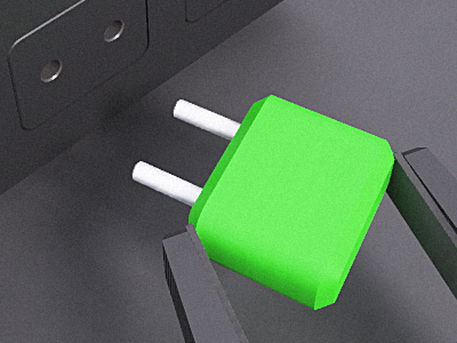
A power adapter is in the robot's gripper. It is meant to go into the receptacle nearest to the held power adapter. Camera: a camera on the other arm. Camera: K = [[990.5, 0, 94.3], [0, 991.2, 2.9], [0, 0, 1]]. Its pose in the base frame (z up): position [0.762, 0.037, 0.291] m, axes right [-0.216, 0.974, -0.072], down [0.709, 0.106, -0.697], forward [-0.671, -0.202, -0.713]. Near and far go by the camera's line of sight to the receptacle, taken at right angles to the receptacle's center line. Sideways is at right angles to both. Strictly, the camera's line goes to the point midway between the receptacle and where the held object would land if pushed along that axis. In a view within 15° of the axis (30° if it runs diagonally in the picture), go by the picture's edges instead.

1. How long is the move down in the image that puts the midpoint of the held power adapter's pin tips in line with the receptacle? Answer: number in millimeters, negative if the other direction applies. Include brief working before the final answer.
Tip at [156, 137], receptacle at [83, 50]
Gap along the axis ≈ 28.7 mm
Pushed straight in, it lands at [77, 65]
Its miss has a component of 14.9 px down in the image
Scale that way ≈ 4.19 px/mm
Offset = 14.9 / 4.19 = 3.6 mm
Answer: -3.6
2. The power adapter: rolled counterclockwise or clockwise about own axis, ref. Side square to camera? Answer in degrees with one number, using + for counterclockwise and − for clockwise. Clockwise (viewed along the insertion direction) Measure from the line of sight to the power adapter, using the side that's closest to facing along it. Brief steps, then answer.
Across its tip, its midline runs from [130, 176] to [180, 100]
Square to the camera, that would run from [135, 186] to [176, 89]
So it's rolled about 31° clockwise
Answer: -31
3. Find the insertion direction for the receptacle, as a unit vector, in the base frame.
[-0.63, -0.78, 0.00]
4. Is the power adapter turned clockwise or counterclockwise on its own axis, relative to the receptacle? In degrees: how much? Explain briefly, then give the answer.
Across its tip, its midline runs from [130, 176] to [180, 100]
Matched to the receptacle, that would run from [130, 176] to [180, 101]
So it's rolled about 1° counterclockwise
Answer: 1 degree counterclockwise
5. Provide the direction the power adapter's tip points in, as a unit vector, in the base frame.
[-0.31, -0.95, 0.01]
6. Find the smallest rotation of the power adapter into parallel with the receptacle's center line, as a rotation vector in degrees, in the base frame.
[0, 0, -21]
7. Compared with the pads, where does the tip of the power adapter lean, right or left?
Left
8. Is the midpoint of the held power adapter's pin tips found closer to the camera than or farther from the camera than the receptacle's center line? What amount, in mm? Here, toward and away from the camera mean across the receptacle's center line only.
2.5 mm farther
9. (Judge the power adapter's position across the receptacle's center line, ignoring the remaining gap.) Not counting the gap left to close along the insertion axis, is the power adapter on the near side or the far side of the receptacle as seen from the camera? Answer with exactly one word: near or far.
far
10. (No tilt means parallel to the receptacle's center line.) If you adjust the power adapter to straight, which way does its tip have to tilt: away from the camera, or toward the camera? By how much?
Away from the camera, 10 degrees
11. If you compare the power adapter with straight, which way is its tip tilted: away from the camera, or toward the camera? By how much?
Toward the camera, 10 degrees
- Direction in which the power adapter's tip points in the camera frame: [-0.86, -0.33, 0.40]
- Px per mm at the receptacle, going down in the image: 4.2
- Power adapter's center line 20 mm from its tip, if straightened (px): [218, 195]
